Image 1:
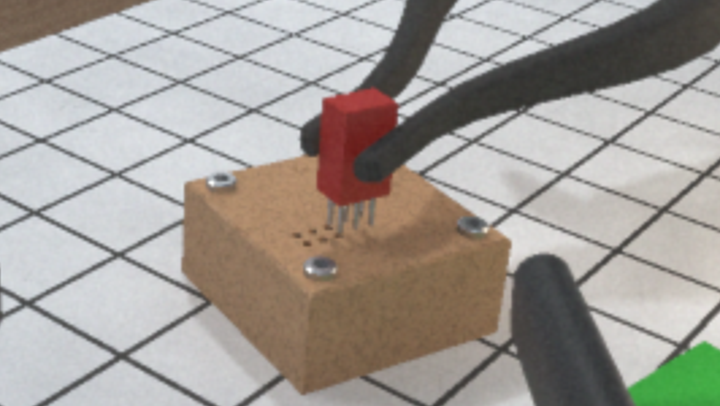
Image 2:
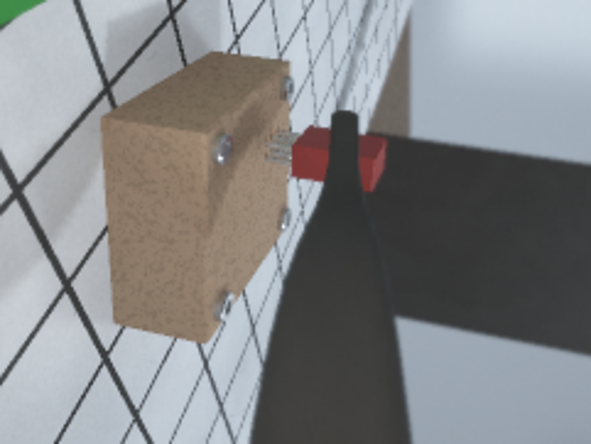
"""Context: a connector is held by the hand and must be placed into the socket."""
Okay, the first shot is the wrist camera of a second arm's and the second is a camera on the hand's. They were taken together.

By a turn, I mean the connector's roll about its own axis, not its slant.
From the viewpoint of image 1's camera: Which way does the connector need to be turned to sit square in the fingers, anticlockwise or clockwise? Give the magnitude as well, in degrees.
anticlockwise, 13.5°
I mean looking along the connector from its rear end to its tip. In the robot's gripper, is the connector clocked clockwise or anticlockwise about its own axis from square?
clockwise
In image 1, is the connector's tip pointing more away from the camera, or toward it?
away
